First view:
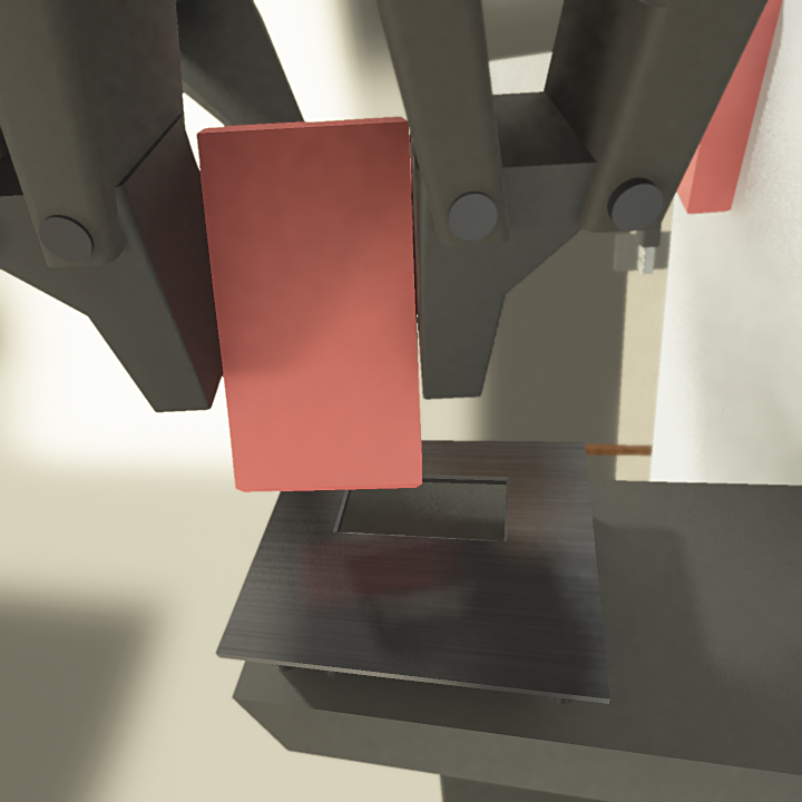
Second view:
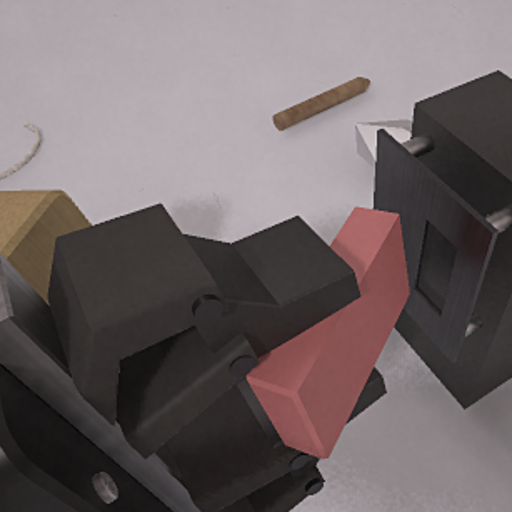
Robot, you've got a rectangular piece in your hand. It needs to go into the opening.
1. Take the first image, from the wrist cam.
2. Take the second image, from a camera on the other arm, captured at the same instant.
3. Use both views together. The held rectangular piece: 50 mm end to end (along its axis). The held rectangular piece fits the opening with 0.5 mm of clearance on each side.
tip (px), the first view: [334, 478]
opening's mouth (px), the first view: [422, 504]
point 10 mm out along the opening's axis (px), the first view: [413, 467]
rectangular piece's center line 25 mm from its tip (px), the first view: [322, 317]
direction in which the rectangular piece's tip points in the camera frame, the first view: [0.04, 0.98, 0.20]
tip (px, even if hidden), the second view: [385, 250]
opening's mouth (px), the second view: [432, 270]
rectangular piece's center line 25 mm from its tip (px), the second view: [342, 326]
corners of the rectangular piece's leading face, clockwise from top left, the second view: [361, 207], [397, 213], [407, 288], [375, 280]
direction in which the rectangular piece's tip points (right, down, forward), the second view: [0.41, -0.73, 0.55]
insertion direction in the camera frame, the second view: [0.82, -0.44, 0.36]
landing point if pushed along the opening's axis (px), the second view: [426, 229]
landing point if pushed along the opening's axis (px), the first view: [353, 525]
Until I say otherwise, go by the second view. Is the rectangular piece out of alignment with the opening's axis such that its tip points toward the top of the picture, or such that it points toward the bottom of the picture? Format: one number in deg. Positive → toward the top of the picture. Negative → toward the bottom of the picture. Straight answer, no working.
26
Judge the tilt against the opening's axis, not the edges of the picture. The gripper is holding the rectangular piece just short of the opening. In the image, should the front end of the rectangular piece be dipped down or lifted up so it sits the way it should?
down
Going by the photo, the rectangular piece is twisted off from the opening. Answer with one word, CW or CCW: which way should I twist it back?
CW
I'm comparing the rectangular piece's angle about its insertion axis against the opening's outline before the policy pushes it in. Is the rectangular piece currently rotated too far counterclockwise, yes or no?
Yes.
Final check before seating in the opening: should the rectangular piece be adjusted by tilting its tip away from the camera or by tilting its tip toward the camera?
It should be adjusted by tilting its tip 18° toward the camera.
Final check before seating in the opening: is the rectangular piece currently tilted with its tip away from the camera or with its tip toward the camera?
It is tilted with its tip 18° away from the camera.
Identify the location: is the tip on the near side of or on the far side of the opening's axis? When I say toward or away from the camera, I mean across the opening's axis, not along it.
near side
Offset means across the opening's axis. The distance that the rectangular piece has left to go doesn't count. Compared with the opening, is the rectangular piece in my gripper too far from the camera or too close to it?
It's too close to the camera.
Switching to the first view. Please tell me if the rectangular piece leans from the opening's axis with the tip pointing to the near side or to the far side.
near side
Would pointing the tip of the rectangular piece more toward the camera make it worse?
Yes
